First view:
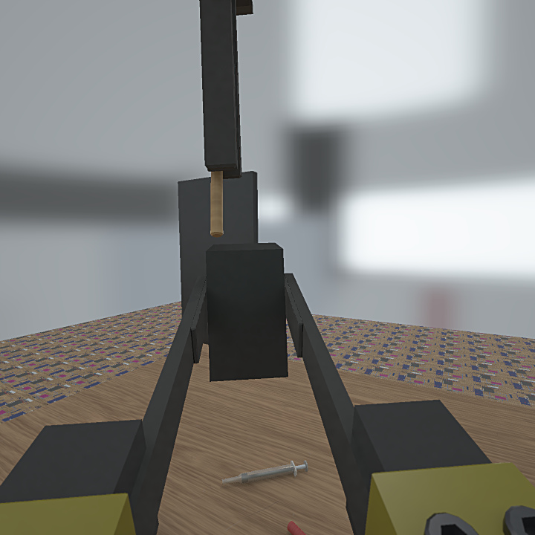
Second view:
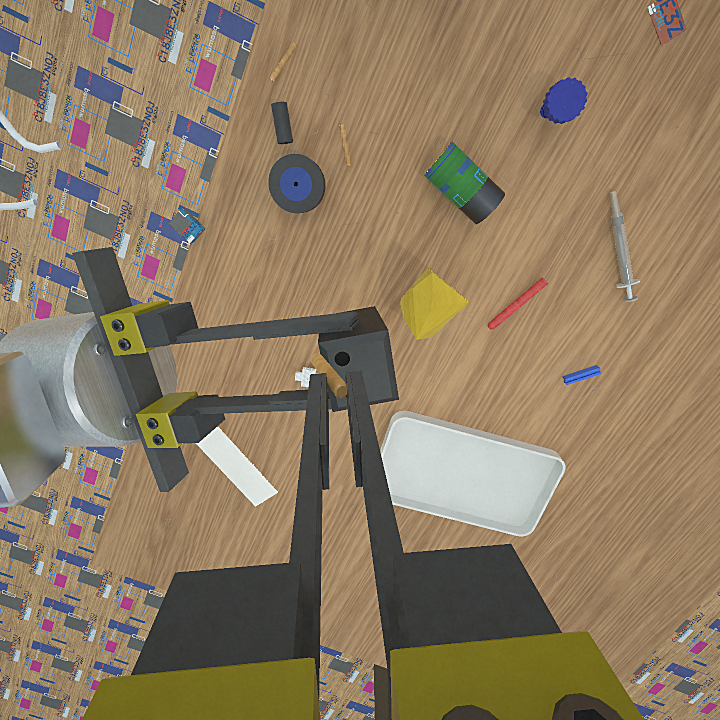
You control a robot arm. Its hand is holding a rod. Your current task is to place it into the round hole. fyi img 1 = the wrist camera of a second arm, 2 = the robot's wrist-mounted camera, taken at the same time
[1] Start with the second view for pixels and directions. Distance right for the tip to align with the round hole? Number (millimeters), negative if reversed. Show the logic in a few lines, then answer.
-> Tip at (316, 358), round hole at (342, 358)
Gap along the axis ≈ 2.5 mm
Pushed straight in, it lands at (316, 356)
Its miss has a component of 25.8 px left
Scale that way ≈ 2.97 px/mm
Offset = 25.8 / 2.97 = 8.7 mm
Answer: 8.7
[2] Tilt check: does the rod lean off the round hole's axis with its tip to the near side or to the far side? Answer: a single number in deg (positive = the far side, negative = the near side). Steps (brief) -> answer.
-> Tip at (316, 358)
30 mm back along its center line: (340, 388)
If it were straight, that would be at (313, 393)
The difference has a component of 3.0 px to the near side
At about 3.5 px/mm, that's 3.0 / 3.5 = 0.9 mm
Its back end leans asin(0.9 / 30) = 2° that way, so its tip points to the far side
Answer: 2
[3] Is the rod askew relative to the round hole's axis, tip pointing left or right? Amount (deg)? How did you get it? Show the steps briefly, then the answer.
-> Tip at (316, 358)
30 mm back along its center line: (340, 388)
If it were straight, that would be at (313, 393)
The difference has a component of 26.4 px right
At about 3.78 px/mm, that's 26.4 / 3.78 = 7.0 mm
Its back end leans asin(7.0 / 30) = 13° that way, so its tip points left
Answer: left, 13 deg
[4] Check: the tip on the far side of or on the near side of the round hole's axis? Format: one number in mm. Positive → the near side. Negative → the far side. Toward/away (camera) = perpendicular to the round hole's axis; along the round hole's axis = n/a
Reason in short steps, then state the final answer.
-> The second view: tip at (316, 358), round hole at (342, 358)
The first view: tip at (216, 235), round hole at (226, 245)
Let g be the gap along the axis, d the offset away from the second view's camera, and s the offset to the right in the second view
s ≈ -8.7 mm
In the second view it looks -1.0 mm out along the axis: 0.3 g + 0.95 d + 0.09 s = -1.0
In the first view it looks 3.3 mm out along the axis: 1.0 g + 0.02 d - 0.09 s = 3.3
Solving: g = 2.5 mm, d = -1.0 mm
Answer: 1.0
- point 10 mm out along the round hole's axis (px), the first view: (225, 217)
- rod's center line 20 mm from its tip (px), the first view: (216, 181)
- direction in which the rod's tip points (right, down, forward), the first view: [0.04, 0.96, -0.27]
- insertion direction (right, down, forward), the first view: [0.04, 1.00, -0.03]
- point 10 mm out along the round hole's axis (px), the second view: (343, 368)
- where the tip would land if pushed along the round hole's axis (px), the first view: (217, 243)
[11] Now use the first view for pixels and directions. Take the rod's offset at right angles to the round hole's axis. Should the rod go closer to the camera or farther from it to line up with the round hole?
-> Farther
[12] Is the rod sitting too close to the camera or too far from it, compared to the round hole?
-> Too close
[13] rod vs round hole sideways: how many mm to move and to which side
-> 3.0 mm, right
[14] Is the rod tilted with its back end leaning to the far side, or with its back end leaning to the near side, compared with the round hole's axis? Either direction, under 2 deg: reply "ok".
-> far side
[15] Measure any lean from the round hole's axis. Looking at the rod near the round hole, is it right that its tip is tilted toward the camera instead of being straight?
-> Yes
